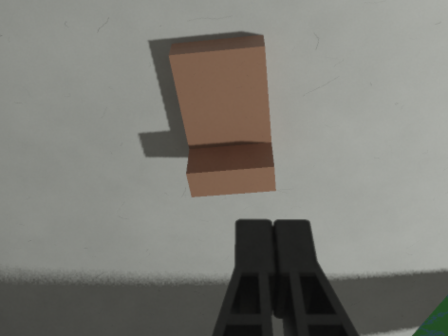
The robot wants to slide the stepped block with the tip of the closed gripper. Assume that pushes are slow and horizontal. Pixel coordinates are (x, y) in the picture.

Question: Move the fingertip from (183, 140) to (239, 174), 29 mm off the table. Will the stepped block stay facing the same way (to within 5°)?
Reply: No
